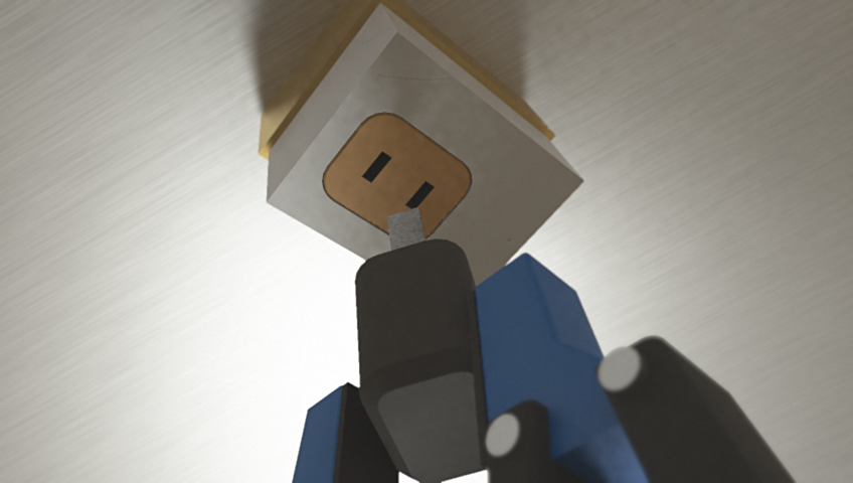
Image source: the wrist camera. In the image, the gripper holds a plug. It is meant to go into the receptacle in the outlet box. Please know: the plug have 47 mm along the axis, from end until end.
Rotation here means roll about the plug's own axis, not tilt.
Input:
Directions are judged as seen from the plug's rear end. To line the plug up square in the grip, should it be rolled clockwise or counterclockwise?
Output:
counterclockwise
